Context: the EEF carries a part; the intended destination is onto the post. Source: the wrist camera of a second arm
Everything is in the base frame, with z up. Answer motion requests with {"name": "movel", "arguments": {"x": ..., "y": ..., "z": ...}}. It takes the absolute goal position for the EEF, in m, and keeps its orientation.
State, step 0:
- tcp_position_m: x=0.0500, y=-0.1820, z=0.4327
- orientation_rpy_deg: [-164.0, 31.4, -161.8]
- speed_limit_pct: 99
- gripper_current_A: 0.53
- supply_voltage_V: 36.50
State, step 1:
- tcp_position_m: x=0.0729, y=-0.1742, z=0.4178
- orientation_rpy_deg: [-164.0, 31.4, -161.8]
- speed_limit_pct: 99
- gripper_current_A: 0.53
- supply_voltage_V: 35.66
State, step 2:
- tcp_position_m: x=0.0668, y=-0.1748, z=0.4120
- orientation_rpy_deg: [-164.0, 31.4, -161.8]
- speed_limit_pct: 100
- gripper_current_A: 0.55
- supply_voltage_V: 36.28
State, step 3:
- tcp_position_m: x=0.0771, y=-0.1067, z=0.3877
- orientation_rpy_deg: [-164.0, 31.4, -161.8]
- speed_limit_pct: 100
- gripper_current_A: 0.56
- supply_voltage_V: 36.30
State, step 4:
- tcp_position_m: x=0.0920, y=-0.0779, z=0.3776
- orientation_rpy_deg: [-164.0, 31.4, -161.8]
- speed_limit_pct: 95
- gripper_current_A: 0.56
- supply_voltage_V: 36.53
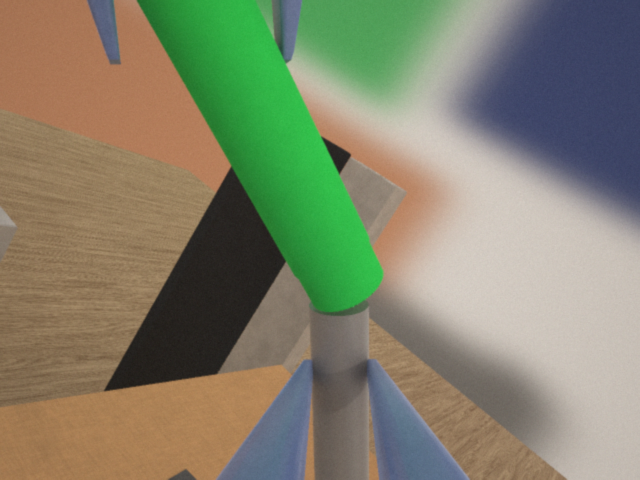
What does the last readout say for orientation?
[-164.0, 31.4, -161.8]
